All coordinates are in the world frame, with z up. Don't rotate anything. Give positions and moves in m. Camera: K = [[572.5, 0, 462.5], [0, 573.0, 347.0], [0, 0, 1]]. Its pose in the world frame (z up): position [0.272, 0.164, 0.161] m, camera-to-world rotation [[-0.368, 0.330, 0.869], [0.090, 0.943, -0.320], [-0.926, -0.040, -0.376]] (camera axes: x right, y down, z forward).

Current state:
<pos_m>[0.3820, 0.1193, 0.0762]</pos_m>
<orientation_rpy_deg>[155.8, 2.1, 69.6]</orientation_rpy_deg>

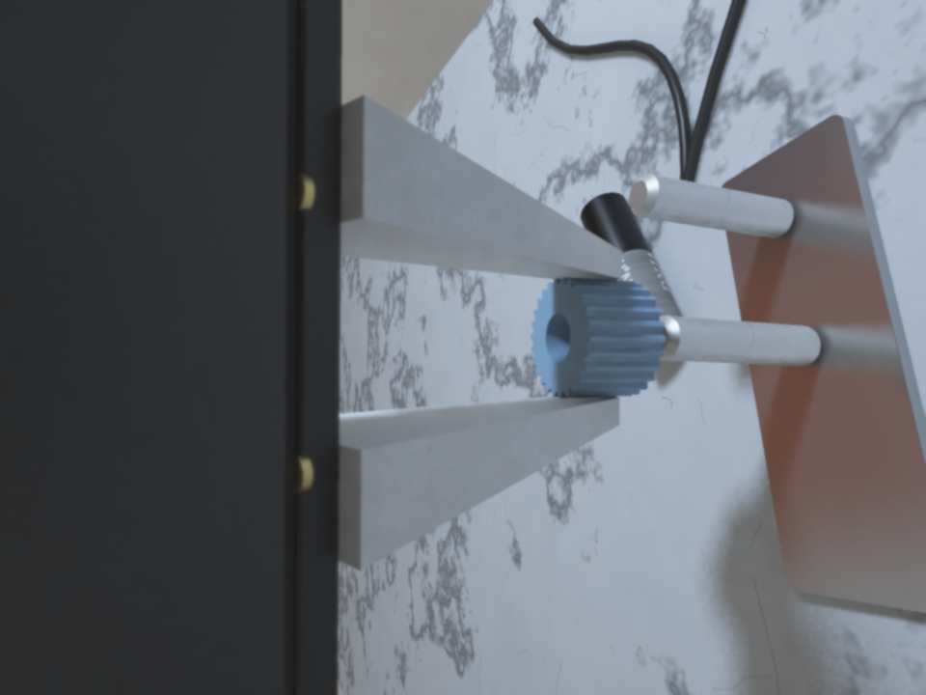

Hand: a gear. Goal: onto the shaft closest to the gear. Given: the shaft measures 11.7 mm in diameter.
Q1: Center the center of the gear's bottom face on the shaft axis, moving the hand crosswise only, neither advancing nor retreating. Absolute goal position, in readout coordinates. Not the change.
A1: [0.3824, 0.1184, 0.0762]
